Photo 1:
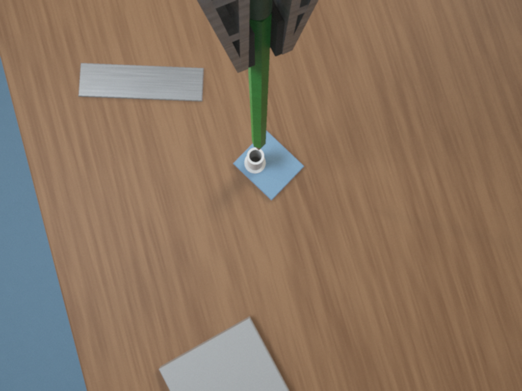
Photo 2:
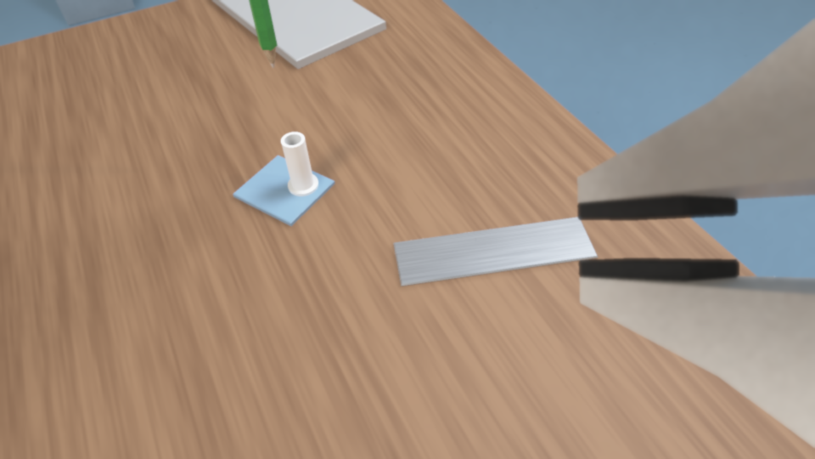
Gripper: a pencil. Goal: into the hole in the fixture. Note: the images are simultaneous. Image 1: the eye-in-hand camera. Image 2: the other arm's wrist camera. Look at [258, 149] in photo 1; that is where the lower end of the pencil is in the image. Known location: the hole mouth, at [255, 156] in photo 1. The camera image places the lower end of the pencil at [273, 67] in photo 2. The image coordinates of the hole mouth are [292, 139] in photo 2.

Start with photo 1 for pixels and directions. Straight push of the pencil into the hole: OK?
Not yet. Tilt the pencil's upper end 9 deg toward the bottom of the picture, pivoting on its lower end. Move the pencil 1.3 mm to the left and 2.8 mm toward the top of the picture. Then push it straight in.
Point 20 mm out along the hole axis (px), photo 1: [255, 150]
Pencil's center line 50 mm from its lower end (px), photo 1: [258, 108]
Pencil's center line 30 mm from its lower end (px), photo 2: [259, 4]
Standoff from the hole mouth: 36.1 mm
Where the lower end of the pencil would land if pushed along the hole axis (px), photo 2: [289, 136]
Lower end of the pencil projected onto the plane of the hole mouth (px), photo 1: [257, 160]

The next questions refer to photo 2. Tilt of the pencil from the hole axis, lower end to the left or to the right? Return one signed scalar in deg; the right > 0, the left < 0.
0
